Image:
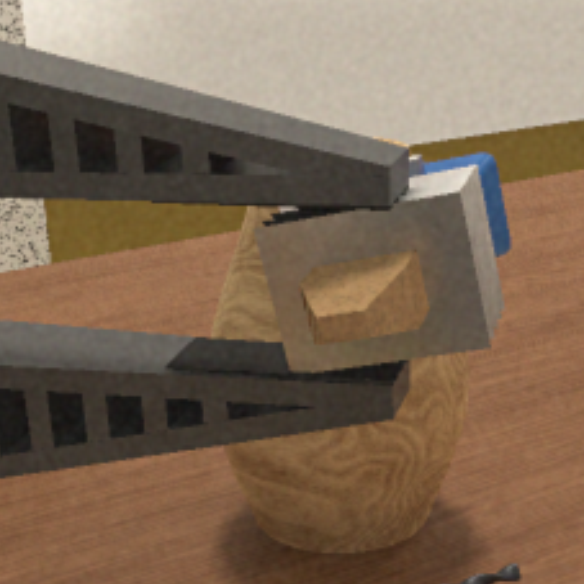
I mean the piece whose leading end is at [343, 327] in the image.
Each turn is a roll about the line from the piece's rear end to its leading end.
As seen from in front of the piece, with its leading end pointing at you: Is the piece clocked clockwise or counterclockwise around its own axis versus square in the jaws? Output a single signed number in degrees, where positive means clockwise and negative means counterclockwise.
-12
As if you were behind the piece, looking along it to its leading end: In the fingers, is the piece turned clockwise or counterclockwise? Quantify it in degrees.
12 degrees clockwise
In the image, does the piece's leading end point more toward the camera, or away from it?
toward
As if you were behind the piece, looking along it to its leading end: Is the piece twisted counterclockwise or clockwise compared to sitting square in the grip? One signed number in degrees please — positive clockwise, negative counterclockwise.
12
